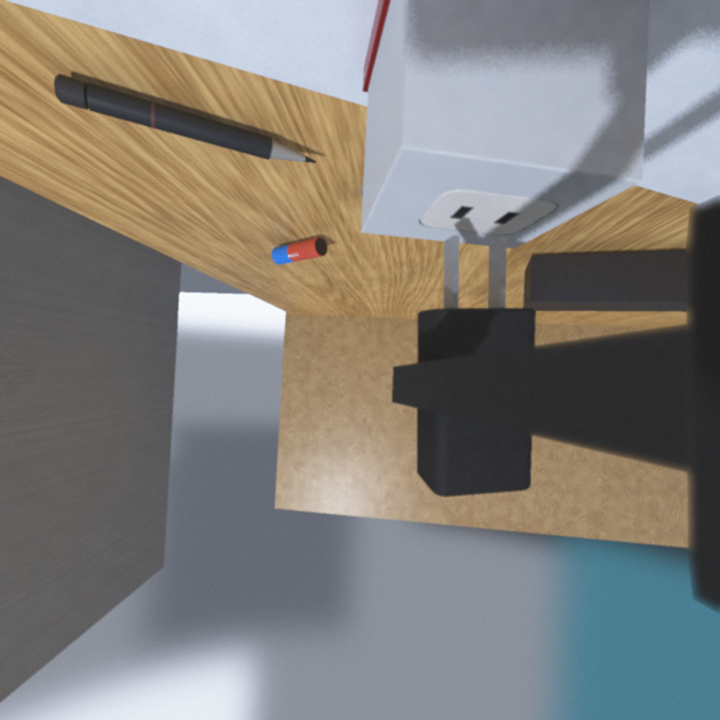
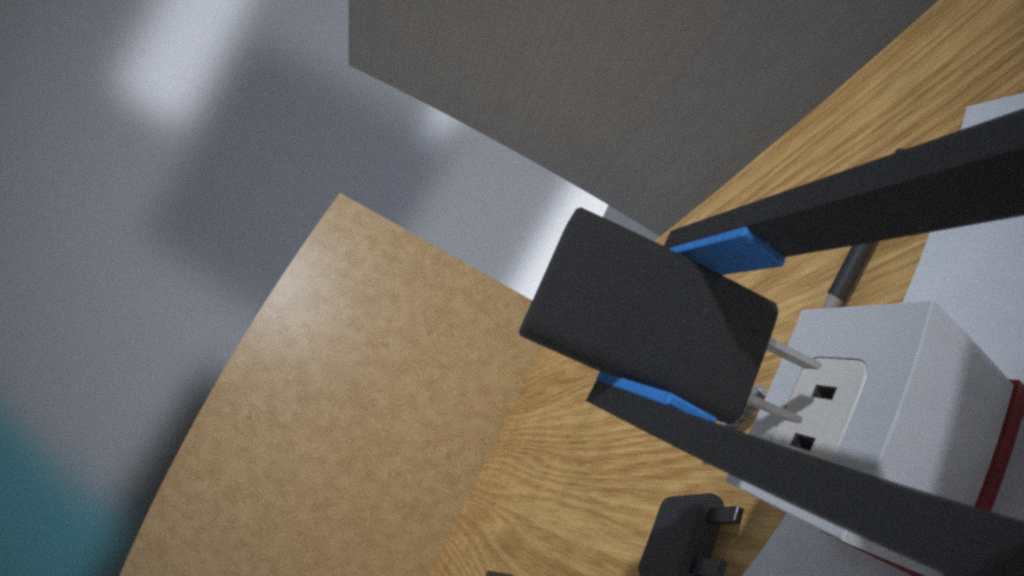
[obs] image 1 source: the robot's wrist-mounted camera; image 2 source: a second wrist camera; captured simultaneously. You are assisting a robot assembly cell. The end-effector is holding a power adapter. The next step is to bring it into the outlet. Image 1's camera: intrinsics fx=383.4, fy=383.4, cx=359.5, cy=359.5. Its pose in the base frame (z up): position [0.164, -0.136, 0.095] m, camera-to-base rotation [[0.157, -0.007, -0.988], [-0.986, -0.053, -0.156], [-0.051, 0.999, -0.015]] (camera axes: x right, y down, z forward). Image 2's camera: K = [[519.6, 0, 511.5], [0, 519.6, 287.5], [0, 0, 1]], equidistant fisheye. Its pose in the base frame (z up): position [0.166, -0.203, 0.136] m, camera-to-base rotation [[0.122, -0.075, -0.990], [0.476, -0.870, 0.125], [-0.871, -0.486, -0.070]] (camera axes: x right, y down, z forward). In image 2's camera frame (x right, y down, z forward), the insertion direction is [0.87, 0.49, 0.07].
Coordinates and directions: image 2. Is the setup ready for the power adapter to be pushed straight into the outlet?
Not yet. Tilt the power adapter's rear end 5° up in the image and 4° towards the camera, pivoting on its leading end. Move the power adapter 3.6 mm down in the image and 1.3 mm away from the camera. Then slide it straight in.
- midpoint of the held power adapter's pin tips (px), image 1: [474, 238]
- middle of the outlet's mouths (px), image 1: [484, 215]
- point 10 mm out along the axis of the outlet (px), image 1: [482, 253]
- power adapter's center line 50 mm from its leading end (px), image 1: [471, 428]
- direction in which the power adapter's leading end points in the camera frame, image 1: [-0.01, -1.00, -0.08]
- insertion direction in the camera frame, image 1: [0.05, -1.00, 0.02]
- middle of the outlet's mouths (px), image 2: [813, 416]
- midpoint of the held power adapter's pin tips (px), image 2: [804, 393]
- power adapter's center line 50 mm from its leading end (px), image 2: [612, 302]
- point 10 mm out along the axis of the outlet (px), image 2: [785, 399]
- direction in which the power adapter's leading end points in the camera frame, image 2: [0.91, 0.41, -0.01]
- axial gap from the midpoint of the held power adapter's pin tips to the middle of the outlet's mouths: 7.1 mm
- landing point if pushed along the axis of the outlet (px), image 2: [824, 405]
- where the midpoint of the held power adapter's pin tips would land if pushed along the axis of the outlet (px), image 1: [476, 211]

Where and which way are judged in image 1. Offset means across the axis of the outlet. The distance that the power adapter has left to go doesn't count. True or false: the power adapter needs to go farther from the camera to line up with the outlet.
True
